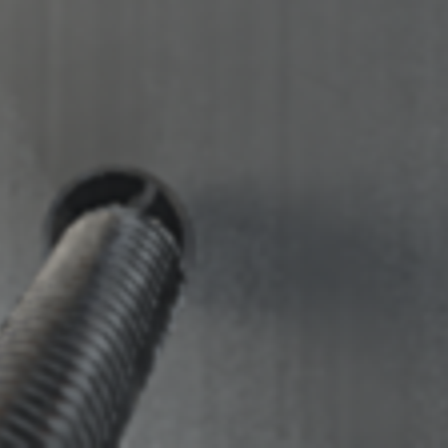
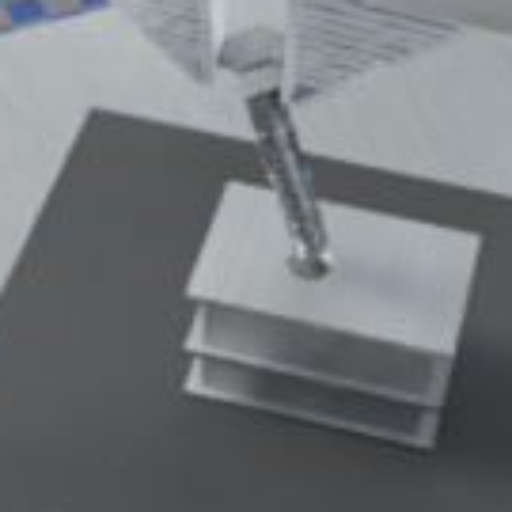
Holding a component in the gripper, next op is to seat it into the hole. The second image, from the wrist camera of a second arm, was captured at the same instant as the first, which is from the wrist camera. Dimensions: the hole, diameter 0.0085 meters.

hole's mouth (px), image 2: (309,263)
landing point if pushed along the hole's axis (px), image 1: (115,241)
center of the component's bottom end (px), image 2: (311,246)
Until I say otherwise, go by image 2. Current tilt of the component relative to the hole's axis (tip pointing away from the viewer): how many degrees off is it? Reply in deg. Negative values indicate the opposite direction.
-1
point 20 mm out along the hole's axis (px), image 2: (317,197)
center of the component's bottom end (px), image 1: (123,270)
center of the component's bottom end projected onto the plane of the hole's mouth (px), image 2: (309,263)
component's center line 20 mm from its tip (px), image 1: (43,410)
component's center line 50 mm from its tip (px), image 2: (253,61)
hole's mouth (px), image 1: (118,243)
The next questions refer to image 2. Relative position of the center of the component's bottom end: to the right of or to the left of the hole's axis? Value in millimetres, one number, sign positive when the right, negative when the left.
-0.1
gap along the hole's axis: 5.3 mm
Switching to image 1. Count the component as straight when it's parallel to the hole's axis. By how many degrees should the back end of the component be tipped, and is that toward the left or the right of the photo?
16°, toward the right.
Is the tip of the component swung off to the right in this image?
Yes.
